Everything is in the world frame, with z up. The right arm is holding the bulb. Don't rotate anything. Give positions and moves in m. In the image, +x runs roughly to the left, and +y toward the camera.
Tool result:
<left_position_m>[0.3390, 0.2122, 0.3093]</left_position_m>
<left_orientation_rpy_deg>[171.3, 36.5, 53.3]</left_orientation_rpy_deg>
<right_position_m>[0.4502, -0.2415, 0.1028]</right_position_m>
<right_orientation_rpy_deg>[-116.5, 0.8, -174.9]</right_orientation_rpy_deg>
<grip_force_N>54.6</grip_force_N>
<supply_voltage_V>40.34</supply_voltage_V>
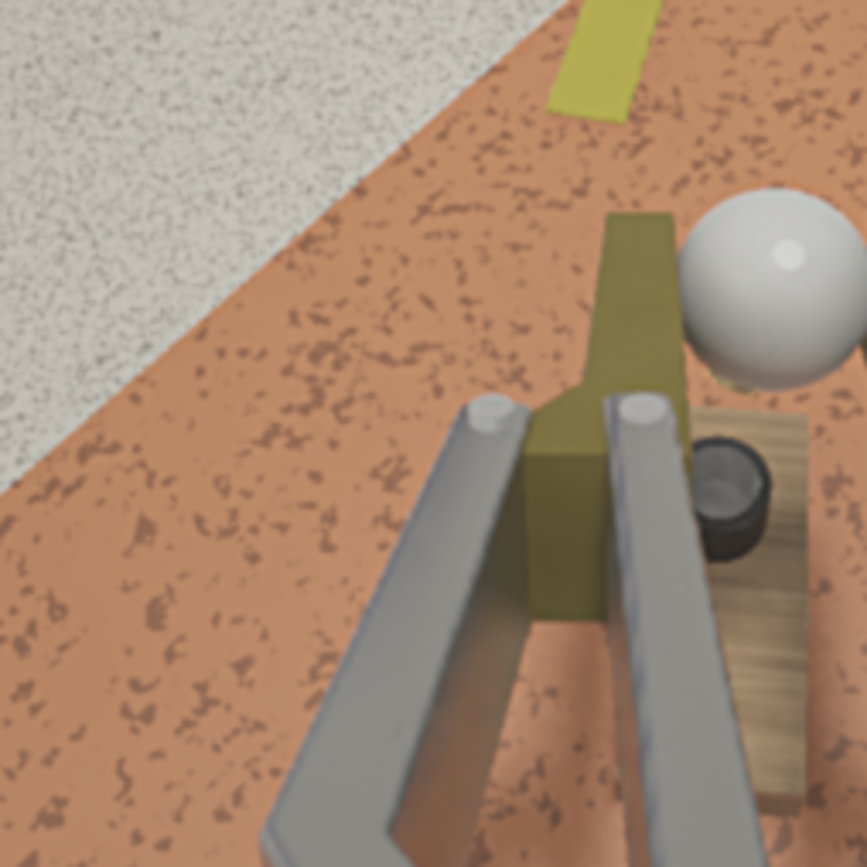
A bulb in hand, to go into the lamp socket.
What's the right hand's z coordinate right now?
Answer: 0.1028
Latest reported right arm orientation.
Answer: [-116.5, 0.8, -174.9]
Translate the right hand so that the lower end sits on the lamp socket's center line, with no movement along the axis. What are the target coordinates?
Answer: [0.4523, -0.2420, 0.1028]
